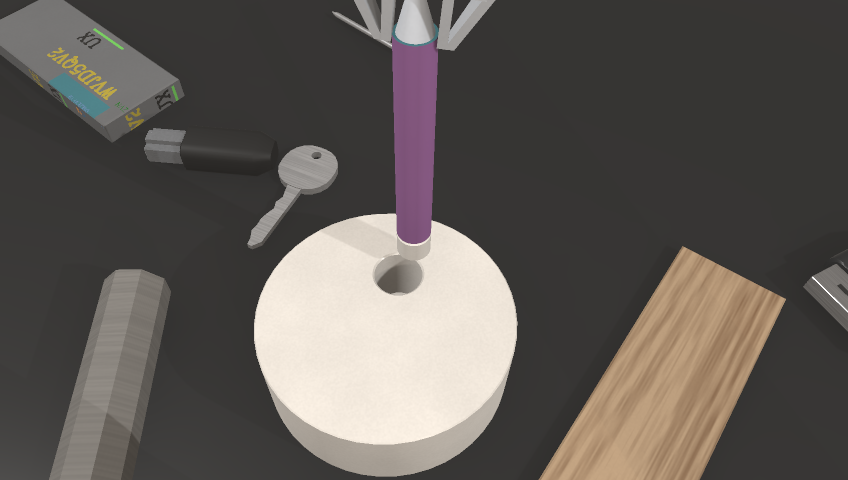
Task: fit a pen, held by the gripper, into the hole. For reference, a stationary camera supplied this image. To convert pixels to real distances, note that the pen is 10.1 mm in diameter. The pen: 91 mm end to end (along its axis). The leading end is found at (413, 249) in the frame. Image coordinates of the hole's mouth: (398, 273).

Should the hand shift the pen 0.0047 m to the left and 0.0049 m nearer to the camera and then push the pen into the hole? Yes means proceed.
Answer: Yes. It's already straight, so go ahead.
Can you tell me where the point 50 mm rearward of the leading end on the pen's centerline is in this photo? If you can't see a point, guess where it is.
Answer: (414, 126)
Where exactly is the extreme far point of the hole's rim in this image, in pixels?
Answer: (398, 253)
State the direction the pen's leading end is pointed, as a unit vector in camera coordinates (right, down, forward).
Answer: [-0.01, 0.61, 0.79]
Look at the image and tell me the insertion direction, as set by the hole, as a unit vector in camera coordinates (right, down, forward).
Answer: [-0.01, 0.59, 0.81]
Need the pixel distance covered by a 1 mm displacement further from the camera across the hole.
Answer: 2.7
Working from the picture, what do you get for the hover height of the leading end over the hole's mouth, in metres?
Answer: 0.0060 m
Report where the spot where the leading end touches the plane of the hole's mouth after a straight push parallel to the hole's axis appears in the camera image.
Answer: (413, 260)
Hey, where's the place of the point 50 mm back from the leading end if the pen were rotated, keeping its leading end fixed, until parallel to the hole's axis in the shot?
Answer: (415, 130)
